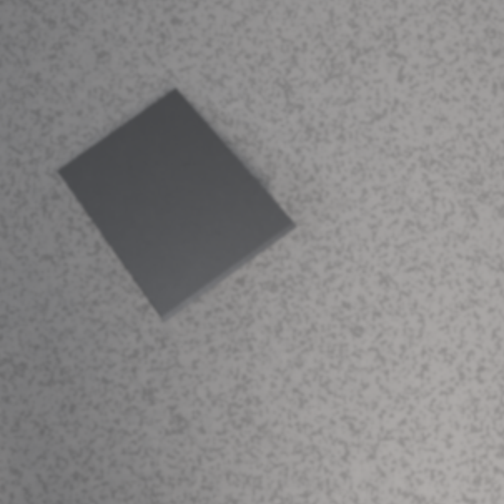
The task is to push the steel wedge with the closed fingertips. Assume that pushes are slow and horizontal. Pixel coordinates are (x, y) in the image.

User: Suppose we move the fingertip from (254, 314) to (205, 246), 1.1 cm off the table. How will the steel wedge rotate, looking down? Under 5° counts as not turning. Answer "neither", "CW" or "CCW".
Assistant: neither
